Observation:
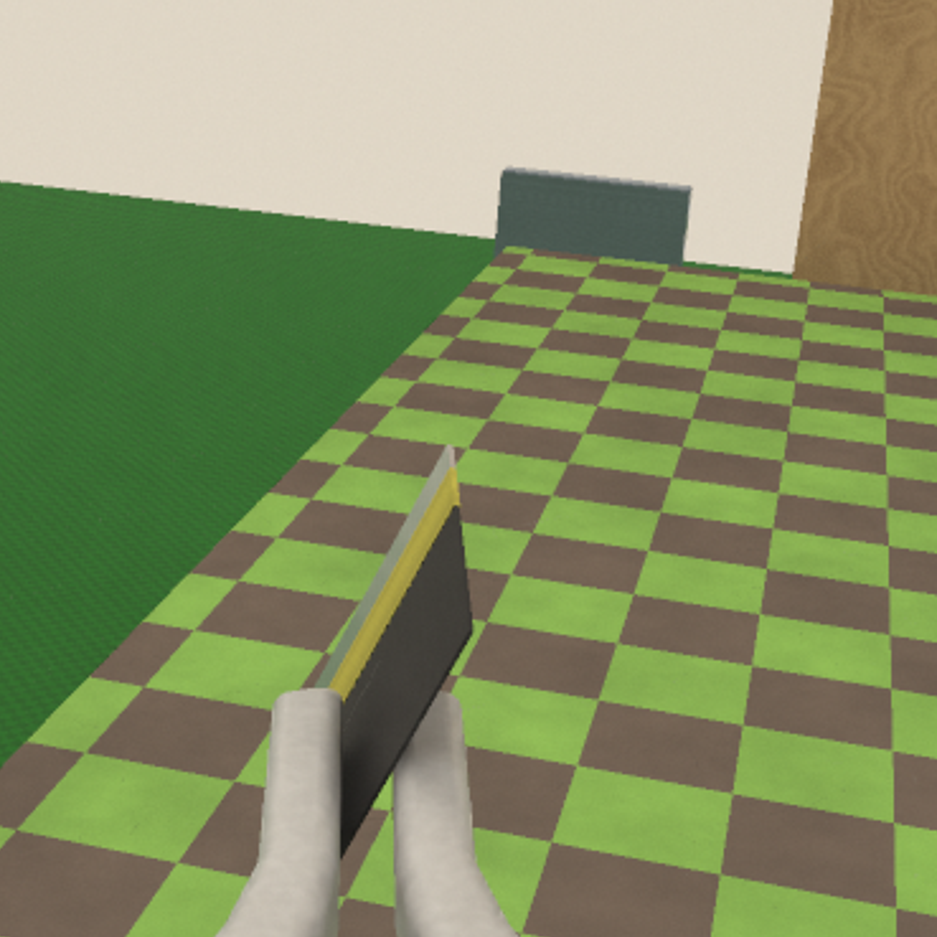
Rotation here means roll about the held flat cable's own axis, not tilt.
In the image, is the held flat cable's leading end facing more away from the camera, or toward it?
Away
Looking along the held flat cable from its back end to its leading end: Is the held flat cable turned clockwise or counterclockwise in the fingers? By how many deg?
26° clockwise
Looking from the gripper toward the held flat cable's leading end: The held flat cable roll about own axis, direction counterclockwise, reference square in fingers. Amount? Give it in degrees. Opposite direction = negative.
-26
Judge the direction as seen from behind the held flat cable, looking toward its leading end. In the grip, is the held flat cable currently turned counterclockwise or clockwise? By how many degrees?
26° clockwise
